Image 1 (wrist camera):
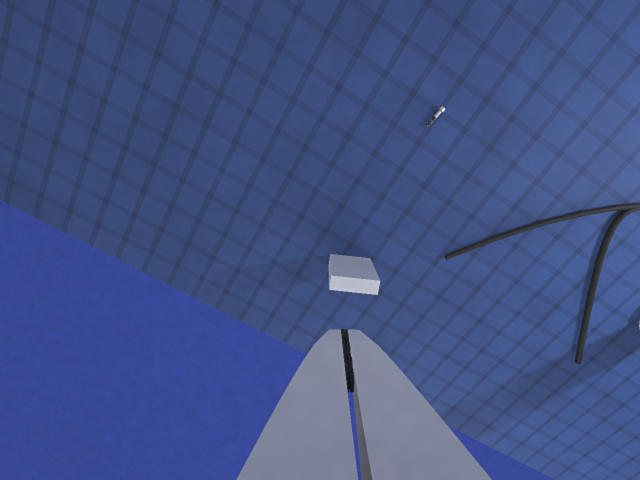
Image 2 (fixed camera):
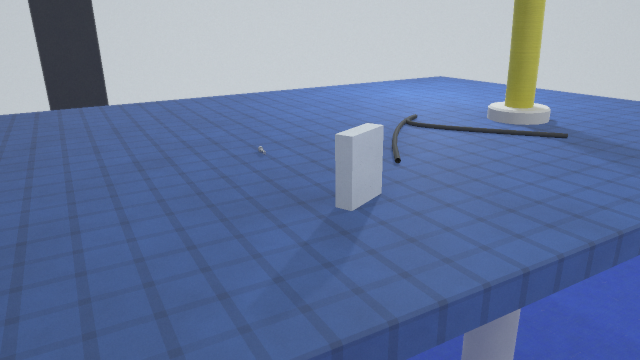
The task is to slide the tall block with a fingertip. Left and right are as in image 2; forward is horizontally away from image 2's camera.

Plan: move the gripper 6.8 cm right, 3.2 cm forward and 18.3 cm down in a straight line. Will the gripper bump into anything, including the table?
Yes
